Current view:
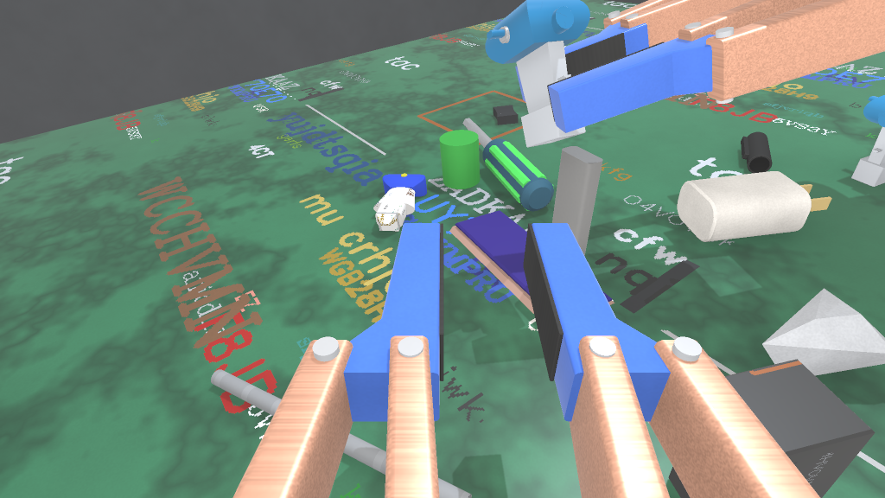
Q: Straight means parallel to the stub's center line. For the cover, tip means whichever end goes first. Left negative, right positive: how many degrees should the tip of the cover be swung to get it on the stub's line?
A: -18°
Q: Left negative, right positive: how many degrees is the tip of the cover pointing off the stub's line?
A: 18°
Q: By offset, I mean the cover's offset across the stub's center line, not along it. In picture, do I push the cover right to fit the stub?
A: Yes
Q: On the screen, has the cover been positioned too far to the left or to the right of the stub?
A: It has been positioned too far to the left.
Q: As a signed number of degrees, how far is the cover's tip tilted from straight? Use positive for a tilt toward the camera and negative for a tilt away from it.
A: +24°
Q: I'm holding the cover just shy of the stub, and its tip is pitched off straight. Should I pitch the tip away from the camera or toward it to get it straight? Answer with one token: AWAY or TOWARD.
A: AWAY
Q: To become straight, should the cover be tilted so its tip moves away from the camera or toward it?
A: It should be tilted so its tip moves away from the camera.
